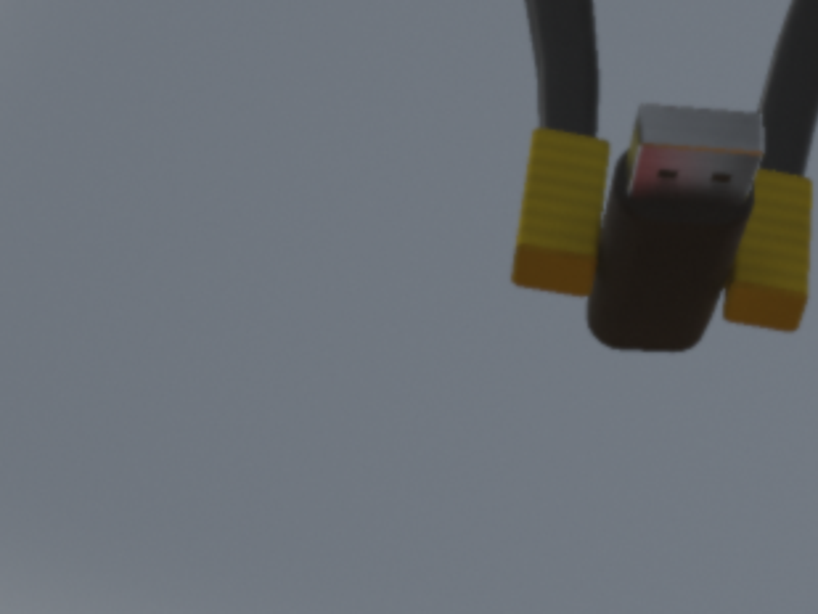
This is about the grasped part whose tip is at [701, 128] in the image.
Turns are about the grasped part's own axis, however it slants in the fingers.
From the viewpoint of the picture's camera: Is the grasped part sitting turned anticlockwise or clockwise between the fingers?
anticlockwise
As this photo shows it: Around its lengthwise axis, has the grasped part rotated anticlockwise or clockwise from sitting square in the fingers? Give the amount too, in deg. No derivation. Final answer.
anticlockwise, 7°
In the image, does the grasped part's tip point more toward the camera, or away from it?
toward
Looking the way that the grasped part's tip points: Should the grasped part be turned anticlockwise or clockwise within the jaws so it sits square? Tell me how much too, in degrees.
anticlockwise, 7°
